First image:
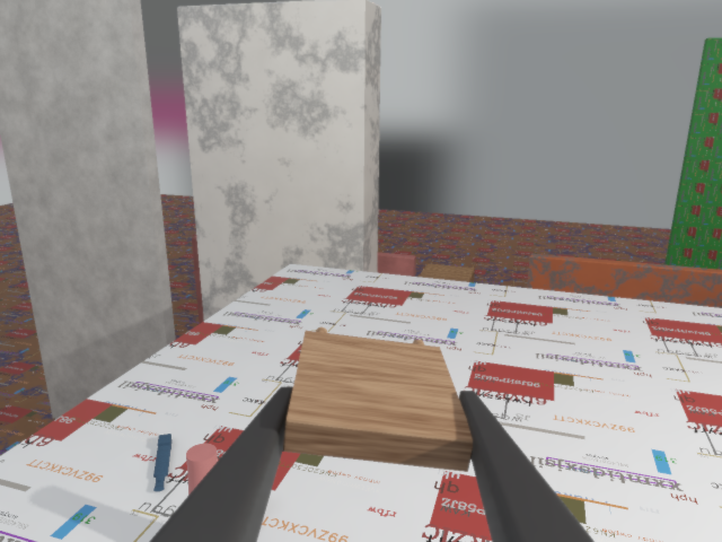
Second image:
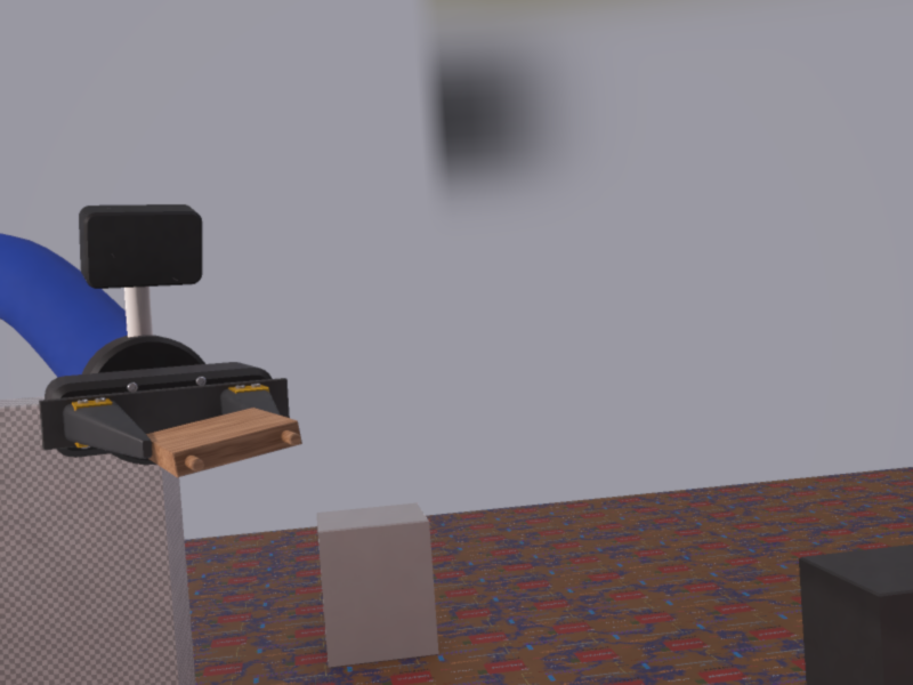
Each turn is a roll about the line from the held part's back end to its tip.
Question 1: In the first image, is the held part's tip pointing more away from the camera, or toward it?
Away
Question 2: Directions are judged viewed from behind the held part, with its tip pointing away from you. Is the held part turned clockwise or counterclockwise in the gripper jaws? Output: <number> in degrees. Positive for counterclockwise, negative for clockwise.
-8
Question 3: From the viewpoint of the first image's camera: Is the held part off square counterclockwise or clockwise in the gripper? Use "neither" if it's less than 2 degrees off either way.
Clockwise
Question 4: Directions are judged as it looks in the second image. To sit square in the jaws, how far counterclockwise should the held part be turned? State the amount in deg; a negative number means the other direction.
-8
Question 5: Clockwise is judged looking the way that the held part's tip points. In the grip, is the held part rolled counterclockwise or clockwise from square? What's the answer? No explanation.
Clockwise
